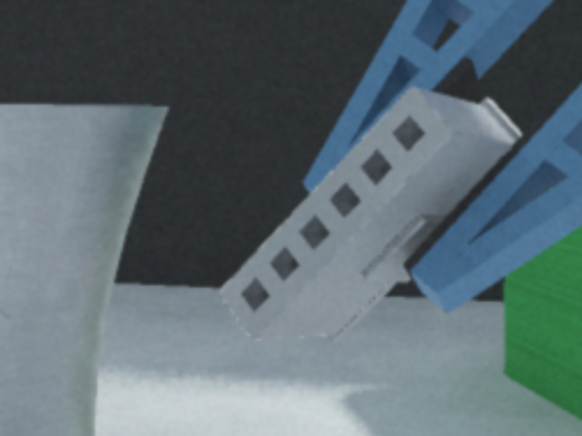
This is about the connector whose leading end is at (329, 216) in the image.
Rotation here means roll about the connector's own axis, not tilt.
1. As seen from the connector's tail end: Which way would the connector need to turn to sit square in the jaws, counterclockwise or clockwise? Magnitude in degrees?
12 degrees clockwise
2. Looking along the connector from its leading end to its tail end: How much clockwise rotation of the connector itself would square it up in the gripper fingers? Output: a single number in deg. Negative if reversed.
-12
